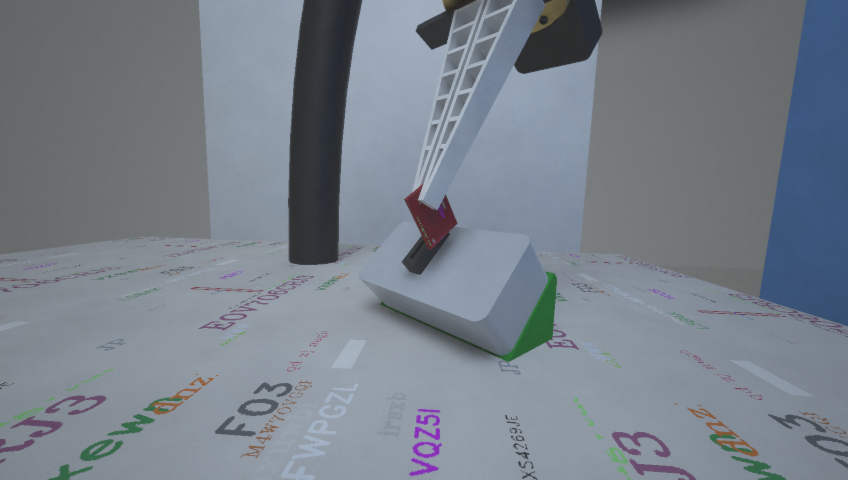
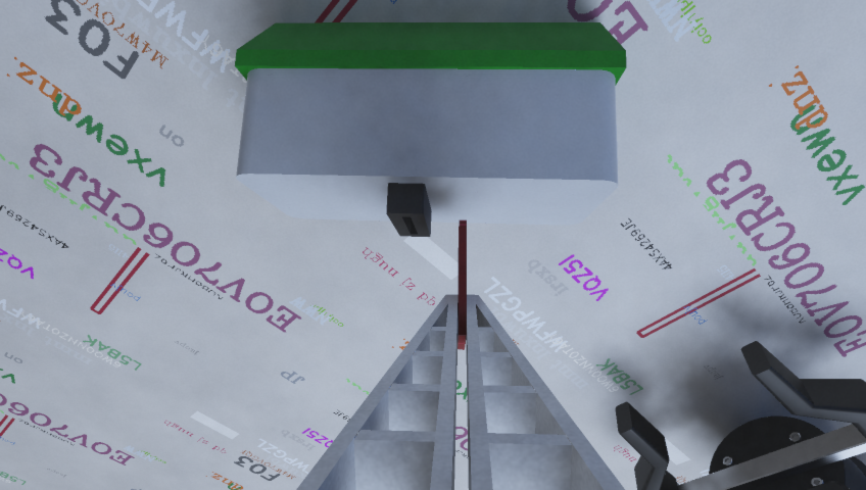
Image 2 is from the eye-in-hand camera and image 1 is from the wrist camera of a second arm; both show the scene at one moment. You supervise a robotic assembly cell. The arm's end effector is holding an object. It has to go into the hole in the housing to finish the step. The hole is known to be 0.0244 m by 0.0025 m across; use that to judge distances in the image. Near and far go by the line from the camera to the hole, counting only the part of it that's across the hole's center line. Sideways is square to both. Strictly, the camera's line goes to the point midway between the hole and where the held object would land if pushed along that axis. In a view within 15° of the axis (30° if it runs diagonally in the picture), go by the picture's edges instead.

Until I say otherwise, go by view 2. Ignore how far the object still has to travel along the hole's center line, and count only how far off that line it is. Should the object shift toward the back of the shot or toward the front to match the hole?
Toward the back
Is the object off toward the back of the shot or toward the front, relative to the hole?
Toward the front
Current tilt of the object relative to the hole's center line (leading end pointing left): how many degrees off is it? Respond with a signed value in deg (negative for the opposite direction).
1
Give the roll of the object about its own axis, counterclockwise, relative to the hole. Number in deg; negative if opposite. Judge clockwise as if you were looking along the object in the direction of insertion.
-1
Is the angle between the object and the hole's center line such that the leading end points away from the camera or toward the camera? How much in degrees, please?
Away, 10°
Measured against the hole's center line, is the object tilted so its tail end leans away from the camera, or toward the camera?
Toward
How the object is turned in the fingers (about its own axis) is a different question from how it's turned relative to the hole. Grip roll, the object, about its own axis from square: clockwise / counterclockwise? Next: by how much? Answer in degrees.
Clockwise, 1°
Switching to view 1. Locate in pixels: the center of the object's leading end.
(443, 236)
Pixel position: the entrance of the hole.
(422, 242)
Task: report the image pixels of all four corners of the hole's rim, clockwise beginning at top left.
(432, 227), (435, 228), (412, 258), (409, 258)
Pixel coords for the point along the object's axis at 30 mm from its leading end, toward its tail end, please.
(422, 189)
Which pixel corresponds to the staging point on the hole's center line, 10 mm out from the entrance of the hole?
(413, 231)
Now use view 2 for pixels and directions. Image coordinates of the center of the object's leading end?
(462, 235)
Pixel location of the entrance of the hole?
(410, 226)
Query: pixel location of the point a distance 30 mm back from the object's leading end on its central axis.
(461, 336)
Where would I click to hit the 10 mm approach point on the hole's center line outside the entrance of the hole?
(409, 258)
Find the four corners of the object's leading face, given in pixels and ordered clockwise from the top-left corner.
(458, 219), (466, 219), (464, 249), (458, 249)
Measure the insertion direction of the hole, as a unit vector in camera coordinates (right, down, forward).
[0.04, -0.98, 0.18]
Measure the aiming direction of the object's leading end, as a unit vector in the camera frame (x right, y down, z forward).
[0.02, -0.94, 0.35]
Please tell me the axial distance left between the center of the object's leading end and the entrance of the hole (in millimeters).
3.4 mm
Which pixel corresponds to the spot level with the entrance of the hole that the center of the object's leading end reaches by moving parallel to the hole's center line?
(462, 224)
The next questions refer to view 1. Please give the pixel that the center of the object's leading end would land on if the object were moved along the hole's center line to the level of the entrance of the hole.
(446, 240)
